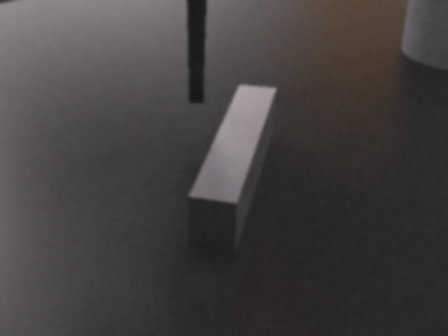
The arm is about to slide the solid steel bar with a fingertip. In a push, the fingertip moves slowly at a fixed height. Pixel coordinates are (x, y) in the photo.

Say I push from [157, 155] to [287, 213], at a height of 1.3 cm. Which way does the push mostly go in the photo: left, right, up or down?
right

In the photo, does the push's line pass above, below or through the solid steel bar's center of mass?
Below it

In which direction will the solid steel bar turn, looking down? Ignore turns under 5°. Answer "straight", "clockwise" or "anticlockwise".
anticlockwise
